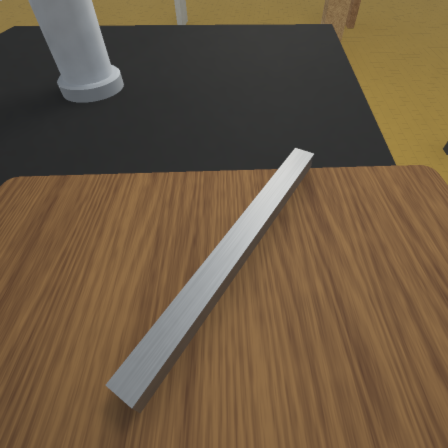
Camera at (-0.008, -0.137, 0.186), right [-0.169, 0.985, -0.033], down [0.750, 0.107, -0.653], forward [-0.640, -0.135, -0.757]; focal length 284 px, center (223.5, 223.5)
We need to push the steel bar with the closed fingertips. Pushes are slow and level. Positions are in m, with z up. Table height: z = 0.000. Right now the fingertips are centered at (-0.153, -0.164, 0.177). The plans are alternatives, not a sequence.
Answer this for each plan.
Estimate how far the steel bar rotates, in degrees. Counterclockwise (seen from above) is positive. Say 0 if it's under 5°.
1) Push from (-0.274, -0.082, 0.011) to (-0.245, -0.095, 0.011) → 0
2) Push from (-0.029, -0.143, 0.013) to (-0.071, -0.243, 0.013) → -25
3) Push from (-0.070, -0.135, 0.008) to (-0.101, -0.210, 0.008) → -22
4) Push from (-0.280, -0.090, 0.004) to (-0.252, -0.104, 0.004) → 0
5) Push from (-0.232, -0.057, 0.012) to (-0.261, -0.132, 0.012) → 15
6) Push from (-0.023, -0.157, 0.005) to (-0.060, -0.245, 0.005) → -24
